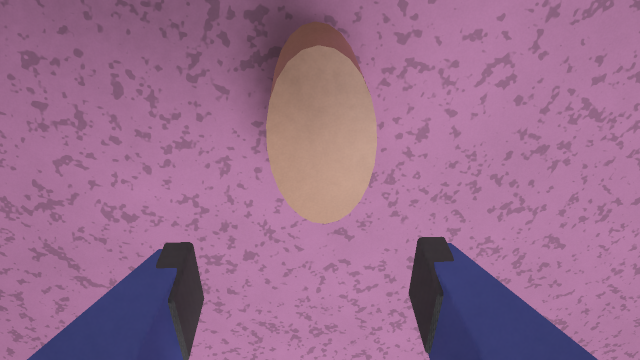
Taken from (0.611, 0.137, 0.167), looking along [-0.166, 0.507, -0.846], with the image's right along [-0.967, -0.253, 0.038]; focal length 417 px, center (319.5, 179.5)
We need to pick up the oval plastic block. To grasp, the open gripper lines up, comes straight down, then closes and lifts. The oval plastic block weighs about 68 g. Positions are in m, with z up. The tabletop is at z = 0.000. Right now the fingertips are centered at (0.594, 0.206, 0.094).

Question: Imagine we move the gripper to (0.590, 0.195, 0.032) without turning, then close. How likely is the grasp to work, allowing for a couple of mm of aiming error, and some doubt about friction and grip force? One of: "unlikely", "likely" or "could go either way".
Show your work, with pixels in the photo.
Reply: Open fingertips: (249, 123) and (394, 121)
Their height above the table: 0.032 m
Way in: clear.
The fingers overlap it by 0.003 m from their tips.
Width at the pads: 0.038 m
Once gripped, the pads press on it head-on.
Weight: about 68 g
Center of mass: (320, 125), 0.007 m horizontally from the middle of where it's gripped
The pads can hold that.
Answer: likely

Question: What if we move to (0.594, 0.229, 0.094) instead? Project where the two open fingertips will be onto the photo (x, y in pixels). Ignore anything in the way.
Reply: (190, 332) and (381, 326)

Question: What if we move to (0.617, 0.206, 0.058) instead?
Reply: (146, 172) and (315, 170)

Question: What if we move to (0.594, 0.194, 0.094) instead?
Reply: (205, 231) and (432, 226)

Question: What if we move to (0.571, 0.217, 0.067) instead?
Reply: (285, 244) and (445, 240)
